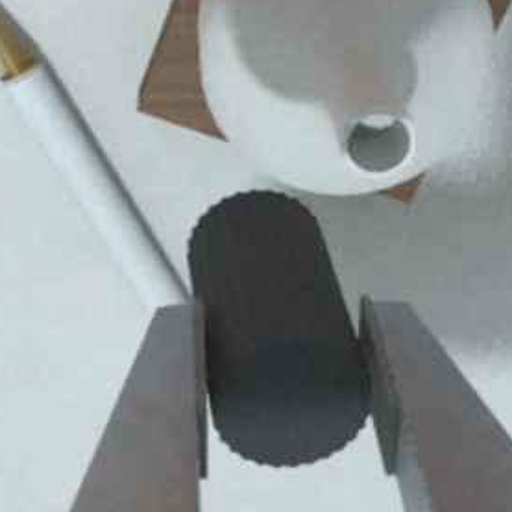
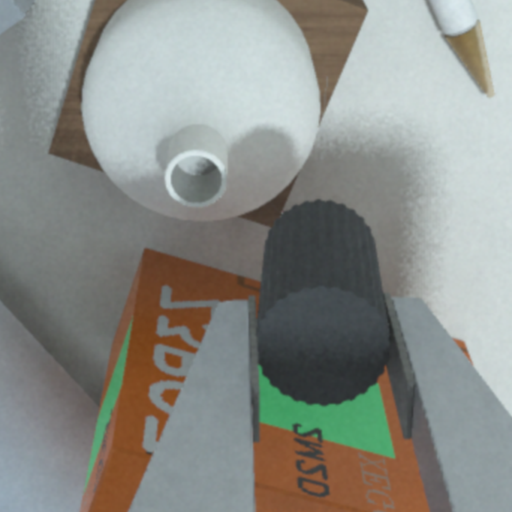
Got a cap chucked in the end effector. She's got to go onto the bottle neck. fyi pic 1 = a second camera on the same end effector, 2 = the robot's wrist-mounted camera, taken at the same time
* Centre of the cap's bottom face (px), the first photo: (254, 248)
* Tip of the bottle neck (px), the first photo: (378, 143)
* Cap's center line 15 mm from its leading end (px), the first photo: (274, 327)
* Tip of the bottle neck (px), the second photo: (196, 179)
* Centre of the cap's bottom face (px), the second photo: (319, 251)
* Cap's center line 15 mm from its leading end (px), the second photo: (321, 299)
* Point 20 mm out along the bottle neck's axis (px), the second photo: (192, 235)
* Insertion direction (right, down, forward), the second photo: [-0.02, -0.45, 0.89]
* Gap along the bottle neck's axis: 27 mm
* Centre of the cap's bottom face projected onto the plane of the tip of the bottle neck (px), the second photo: (306, 174)
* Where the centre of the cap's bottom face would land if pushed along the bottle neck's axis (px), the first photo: (242, 150)
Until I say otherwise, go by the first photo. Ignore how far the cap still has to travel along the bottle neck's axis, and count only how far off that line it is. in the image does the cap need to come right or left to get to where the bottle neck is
right
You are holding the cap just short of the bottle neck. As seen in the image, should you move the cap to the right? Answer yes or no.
Yes
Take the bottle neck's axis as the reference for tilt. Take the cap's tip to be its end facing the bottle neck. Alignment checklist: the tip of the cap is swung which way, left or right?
left
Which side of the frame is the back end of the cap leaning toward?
Right
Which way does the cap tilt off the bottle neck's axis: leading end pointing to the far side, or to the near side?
Near side
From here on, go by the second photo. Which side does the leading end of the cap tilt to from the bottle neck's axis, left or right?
Right
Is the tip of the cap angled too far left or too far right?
Too far right
